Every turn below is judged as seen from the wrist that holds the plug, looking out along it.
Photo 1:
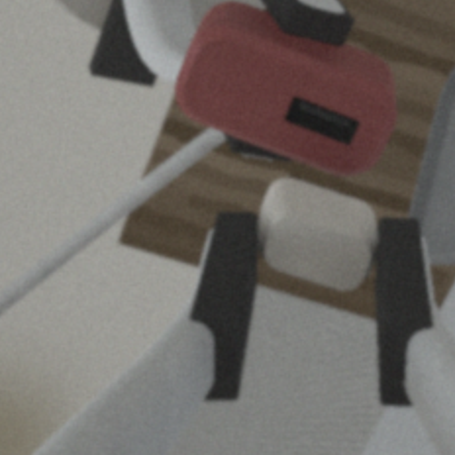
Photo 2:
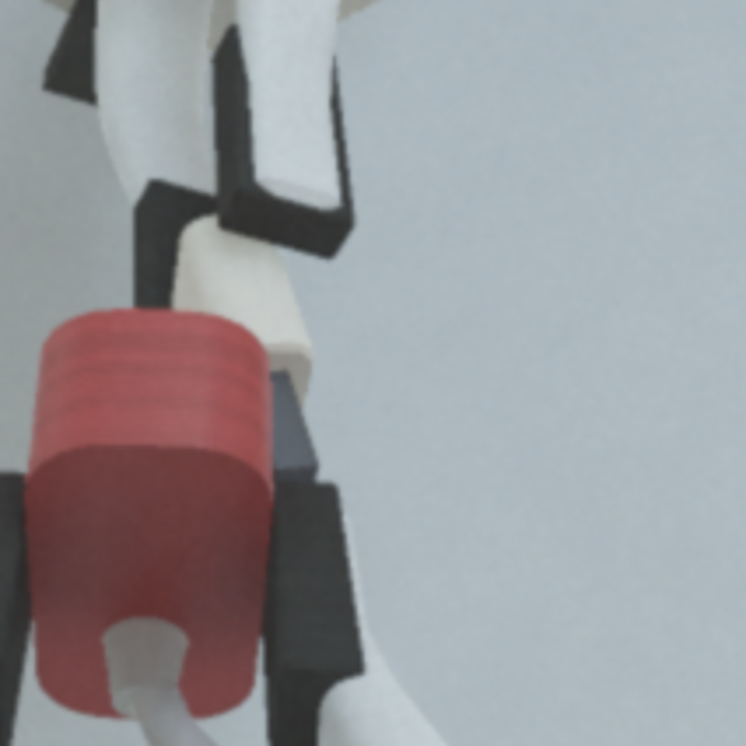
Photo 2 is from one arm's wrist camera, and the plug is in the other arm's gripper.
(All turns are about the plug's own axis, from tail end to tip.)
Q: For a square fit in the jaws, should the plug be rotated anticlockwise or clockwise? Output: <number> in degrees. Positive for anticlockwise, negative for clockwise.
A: 17
